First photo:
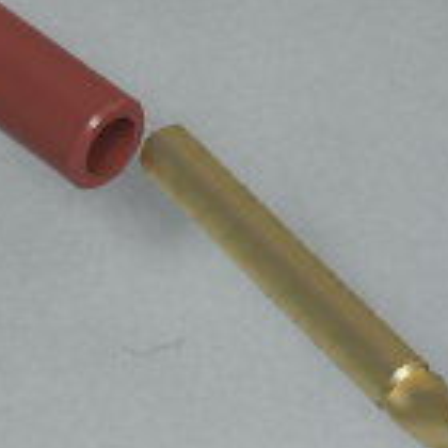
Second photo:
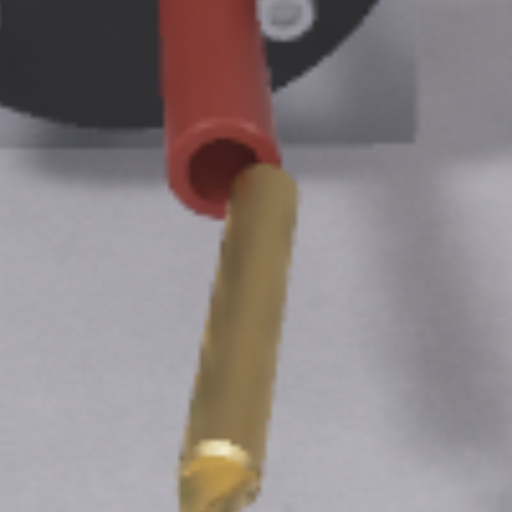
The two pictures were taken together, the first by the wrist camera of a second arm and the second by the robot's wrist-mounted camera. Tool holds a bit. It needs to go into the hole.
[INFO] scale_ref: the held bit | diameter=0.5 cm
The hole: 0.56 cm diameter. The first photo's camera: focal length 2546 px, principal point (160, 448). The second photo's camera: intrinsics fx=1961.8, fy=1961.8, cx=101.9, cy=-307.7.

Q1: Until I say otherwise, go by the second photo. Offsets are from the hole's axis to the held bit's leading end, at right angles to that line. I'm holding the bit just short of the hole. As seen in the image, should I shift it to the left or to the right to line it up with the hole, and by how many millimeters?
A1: To the left, 2.9 mm
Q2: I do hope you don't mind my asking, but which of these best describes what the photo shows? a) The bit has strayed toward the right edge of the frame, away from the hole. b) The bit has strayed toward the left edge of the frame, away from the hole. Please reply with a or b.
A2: a
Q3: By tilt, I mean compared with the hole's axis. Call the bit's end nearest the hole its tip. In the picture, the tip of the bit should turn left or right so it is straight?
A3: left
